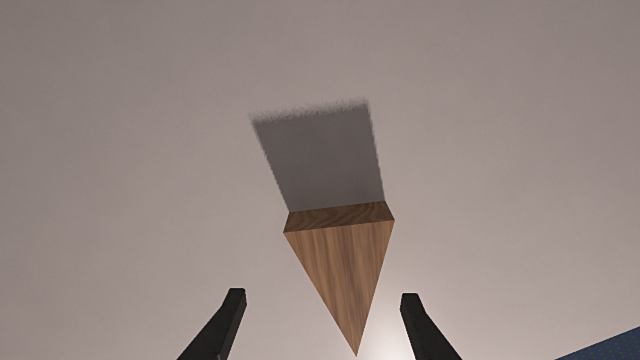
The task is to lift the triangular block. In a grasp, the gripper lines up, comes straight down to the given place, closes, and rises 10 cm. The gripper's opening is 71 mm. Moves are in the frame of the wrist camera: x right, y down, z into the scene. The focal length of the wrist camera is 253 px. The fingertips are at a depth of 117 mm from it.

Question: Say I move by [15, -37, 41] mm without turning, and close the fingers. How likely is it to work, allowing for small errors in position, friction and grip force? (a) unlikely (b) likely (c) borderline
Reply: c

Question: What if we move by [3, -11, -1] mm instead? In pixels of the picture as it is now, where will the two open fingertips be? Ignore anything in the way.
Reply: [251, 274] and [407, 278]

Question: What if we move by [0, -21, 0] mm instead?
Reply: [246, 251] and [400, 255]

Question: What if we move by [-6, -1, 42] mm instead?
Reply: [255, 264] and [368, 267]

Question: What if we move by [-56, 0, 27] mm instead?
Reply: [162, 275] and [286, 278]

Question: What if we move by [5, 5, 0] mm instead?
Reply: [257, 306] and [411, 311]
